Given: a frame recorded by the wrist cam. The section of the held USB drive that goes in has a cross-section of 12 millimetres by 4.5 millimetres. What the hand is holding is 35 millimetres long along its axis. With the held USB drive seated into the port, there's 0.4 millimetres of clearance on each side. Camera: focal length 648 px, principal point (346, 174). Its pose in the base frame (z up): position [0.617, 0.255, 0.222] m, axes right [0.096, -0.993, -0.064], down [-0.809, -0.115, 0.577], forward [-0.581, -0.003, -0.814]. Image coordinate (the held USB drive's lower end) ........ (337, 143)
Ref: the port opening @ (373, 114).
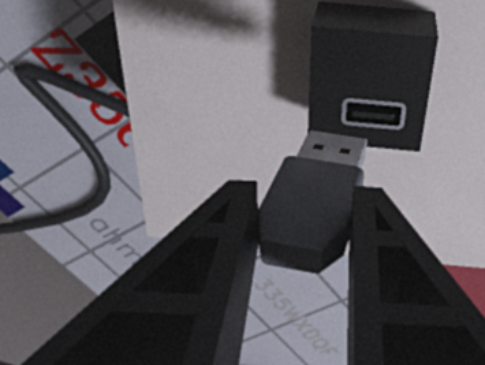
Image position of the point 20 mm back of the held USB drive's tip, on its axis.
(313, 202)
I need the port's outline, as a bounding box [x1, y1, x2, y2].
[345, 101, 402, 126]
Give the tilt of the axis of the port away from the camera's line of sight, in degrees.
30
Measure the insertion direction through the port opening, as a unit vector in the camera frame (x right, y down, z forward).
[0.06, -0.58, 0.81]
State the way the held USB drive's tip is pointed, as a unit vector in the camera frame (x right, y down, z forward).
[0.20, -0.56, 0.80]
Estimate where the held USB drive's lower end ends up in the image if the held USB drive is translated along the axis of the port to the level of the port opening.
(343, 96)
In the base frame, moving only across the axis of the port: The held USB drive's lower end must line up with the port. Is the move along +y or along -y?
-y
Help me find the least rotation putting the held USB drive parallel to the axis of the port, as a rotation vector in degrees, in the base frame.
[8, 0, 0]
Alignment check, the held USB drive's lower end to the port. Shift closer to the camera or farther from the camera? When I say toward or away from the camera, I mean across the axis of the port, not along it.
farther
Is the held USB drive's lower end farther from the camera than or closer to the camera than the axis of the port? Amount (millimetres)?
4 mm closer
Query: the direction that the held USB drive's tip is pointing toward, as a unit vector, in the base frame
[0.01, -0.14, -0.99]
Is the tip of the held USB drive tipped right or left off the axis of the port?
right
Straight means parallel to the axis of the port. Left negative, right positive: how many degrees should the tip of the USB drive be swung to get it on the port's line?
-8°
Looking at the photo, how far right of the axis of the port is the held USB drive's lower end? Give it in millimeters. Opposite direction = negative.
-7
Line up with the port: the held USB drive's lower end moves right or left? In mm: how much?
7 mm right
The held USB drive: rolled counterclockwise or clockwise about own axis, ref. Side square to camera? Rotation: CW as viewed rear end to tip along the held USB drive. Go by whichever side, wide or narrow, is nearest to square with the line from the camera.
counterclockwise
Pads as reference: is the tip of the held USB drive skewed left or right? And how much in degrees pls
11° right
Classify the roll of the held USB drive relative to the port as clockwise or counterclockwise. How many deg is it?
1° counterclockwise
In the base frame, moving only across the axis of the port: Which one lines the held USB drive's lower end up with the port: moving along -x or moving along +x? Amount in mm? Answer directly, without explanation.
4 mm -x
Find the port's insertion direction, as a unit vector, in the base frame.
[0.00, 0.00, -1.00]
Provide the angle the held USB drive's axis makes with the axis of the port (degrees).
8
